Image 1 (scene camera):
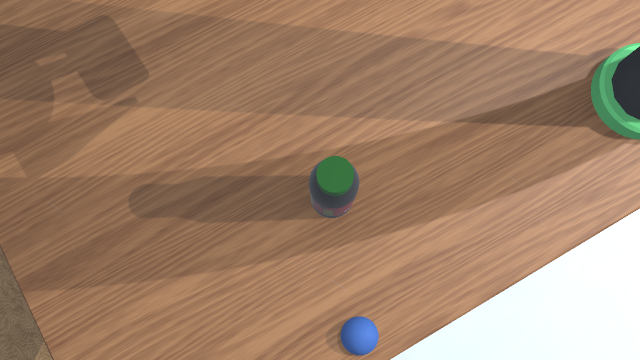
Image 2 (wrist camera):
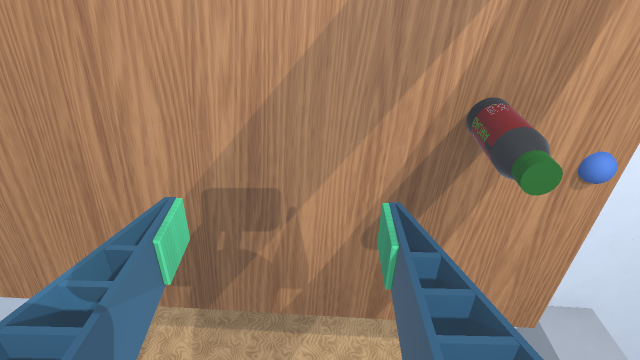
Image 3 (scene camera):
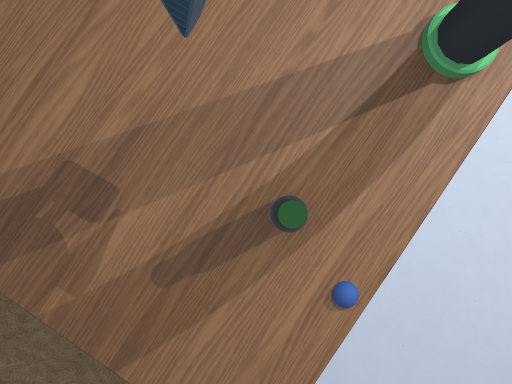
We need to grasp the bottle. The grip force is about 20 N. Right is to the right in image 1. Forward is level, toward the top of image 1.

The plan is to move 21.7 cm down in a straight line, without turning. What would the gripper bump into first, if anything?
Nothing
